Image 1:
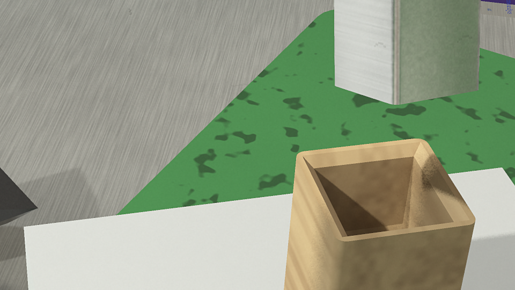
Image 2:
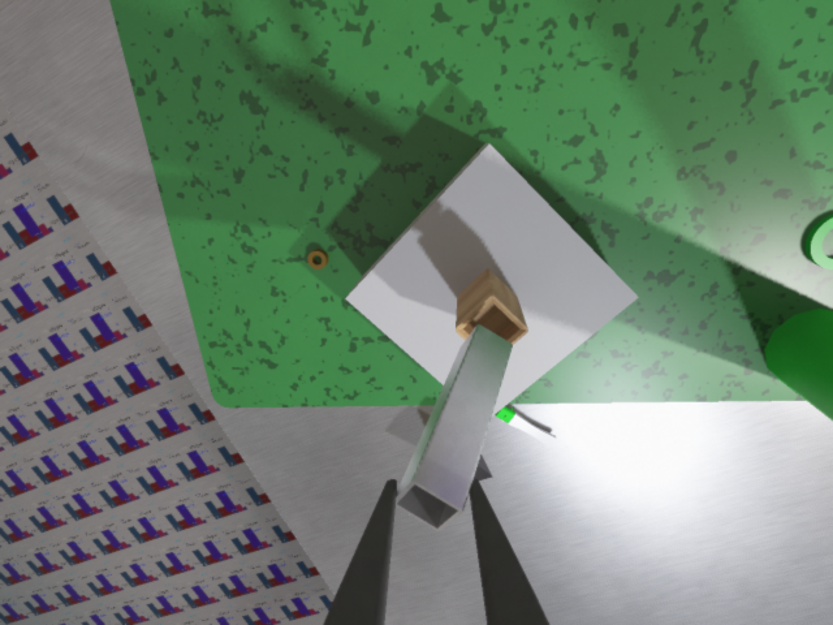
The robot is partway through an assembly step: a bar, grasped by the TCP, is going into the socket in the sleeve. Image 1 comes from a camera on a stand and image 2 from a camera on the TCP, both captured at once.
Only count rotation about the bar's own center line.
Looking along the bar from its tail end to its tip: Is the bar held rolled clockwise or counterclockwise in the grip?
Clockwise
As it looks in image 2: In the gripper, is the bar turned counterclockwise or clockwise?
Clockwise
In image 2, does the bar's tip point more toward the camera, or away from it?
Away
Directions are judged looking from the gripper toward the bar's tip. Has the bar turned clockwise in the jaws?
Yes
